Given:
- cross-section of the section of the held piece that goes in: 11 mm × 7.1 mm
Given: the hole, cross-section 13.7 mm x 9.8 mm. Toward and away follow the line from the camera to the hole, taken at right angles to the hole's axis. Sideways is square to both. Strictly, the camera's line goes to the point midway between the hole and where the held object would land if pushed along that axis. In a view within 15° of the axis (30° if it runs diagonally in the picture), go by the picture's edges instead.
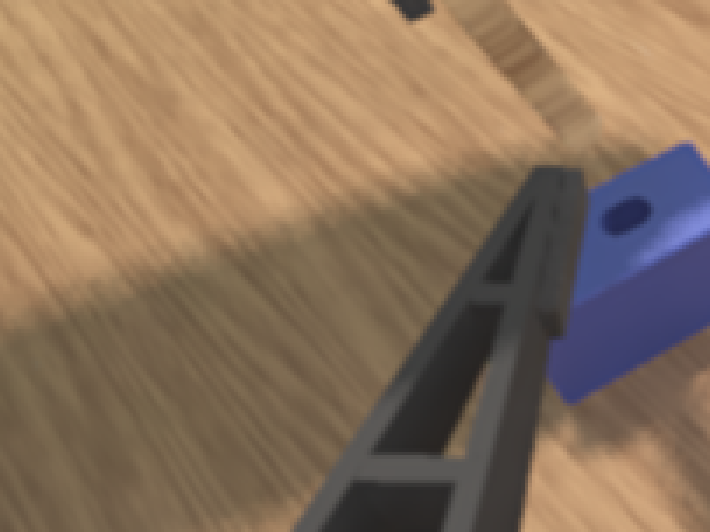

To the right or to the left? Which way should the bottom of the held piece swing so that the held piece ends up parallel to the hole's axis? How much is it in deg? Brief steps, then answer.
Bottom at x=590, y=139
30 mm back along its center line: x=523, y=60
If it were straight, that would be at x=554, y=52
The difference has a component of 31.1 px to the left
At about 4.61 px/mm, that's 31.1 / 4.61 = 6.7 mm
Its top leans asin(6.7 / 30) = 13° that way, so its bottom points to the right
Answer: 13° left

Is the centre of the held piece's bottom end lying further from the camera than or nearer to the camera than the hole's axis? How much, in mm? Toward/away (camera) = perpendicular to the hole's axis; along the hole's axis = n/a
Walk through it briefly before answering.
Bottom at x=590, y=139, hole at x=625, y=215
Gap along the axis ≈ 17.8 mm
Pushed straight in, it lands at x=609, y=183
Its miss has a component of 35.7 px further from the camera
Scale that way ≈ 3.02 px/mm
Offset = 35.7 / 3.02 = 11.8 mm
Answer: 11.8 mm further

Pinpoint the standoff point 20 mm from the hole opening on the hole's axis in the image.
x=605, y=166

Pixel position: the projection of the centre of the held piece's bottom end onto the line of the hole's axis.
x=607, y=172
